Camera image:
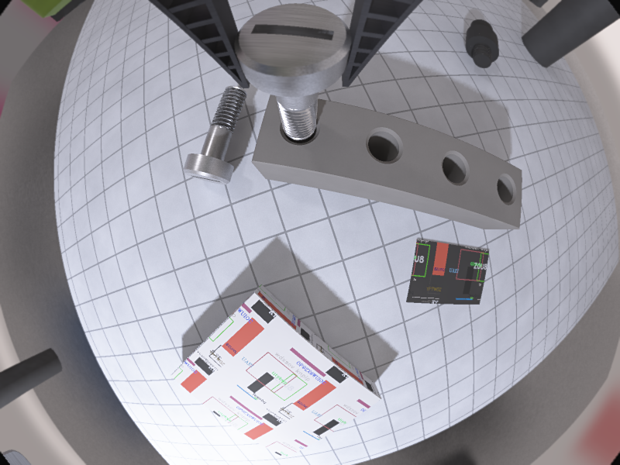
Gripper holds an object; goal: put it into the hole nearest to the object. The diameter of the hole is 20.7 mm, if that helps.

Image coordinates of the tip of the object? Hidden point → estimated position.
(299, 125)
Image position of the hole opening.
(299, 126)
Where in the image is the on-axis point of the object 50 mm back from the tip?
(295, 76)
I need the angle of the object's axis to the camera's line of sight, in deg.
25.6°
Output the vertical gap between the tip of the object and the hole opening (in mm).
1.4 mm
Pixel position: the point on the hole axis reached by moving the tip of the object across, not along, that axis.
(299, 125)
